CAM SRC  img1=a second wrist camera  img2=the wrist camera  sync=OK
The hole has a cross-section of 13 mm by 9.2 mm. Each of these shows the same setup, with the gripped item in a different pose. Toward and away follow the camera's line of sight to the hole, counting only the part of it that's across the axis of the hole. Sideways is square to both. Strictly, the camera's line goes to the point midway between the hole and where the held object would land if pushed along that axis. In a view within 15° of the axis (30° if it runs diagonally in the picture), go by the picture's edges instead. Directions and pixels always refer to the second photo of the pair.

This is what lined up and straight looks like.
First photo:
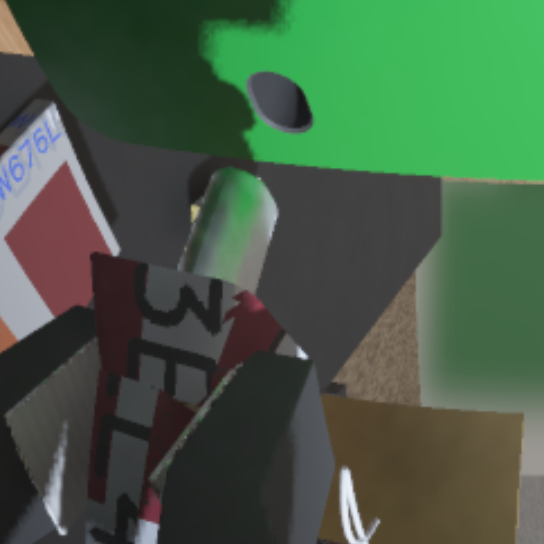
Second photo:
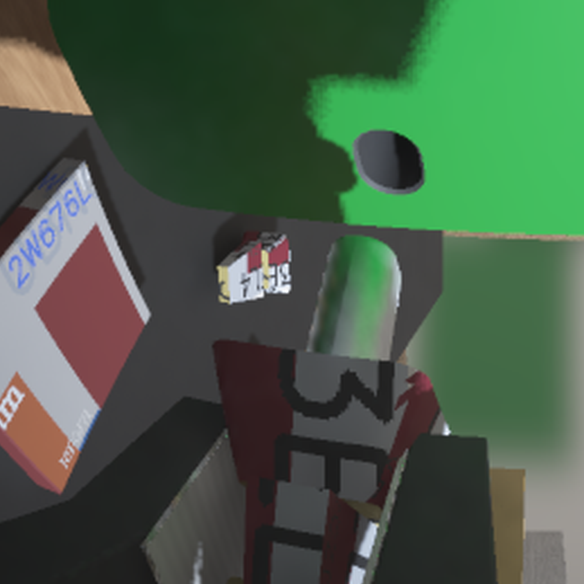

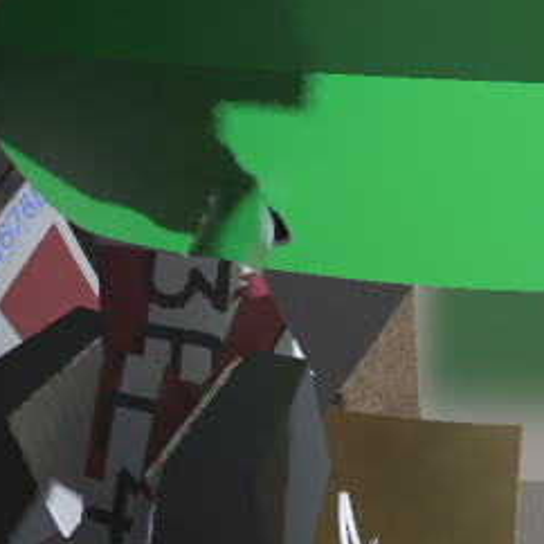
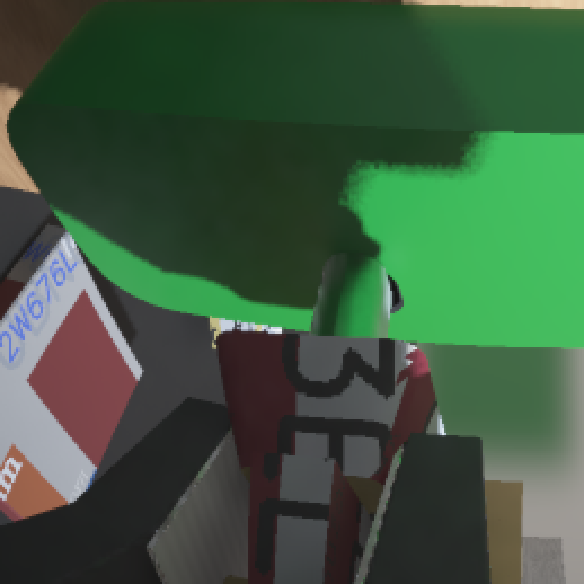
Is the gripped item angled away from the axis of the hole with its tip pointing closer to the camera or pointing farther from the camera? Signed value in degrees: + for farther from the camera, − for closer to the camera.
11

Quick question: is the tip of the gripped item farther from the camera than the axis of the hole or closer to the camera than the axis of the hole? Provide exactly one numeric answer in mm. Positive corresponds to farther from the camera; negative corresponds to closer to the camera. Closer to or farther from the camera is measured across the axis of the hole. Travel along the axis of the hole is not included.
-4.5

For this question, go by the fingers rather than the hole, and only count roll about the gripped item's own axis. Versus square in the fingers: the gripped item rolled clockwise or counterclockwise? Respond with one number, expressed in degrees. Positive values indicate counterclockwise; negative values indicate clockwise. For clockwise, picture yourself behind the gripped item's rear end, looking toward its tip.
0

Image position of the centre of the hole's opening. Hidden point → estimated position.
(365, 290)

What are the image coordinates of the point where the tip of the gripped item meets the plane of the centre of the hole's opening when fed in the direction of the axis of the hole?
(360, 273)

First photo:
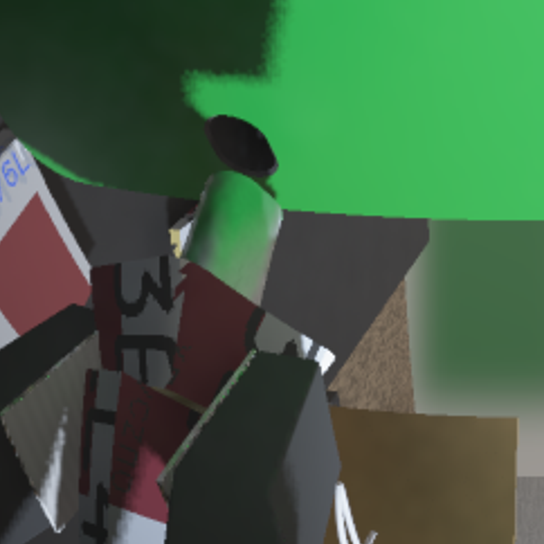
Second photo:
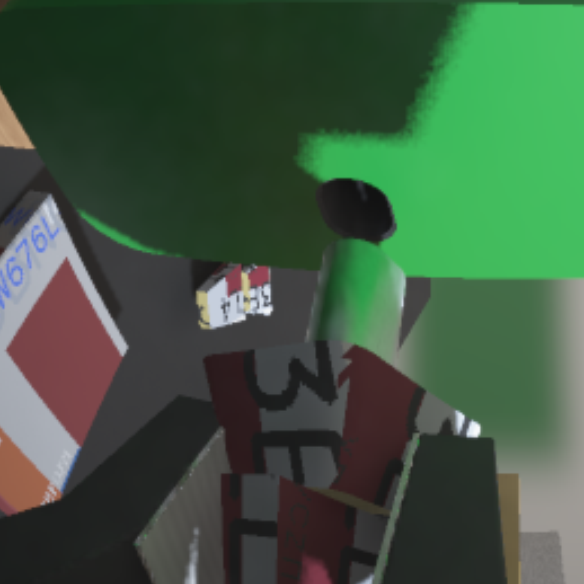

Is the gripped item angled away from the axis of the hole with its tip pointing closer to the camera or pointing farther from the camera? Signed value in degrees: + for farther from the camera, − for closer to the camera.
2

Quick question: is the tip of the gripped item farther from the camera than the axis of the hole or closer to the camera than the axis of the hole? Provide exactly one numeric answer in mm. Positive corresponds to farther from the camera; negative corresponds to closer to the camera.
2.0

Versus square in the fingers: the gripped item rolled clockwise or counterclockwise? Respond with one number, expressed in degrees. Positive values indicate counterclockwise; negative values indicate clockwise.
24

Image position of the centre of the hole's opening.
(356, 212)

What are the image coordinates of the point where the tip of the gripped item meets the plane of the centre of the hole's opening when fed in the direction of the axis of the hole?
(372, 224)
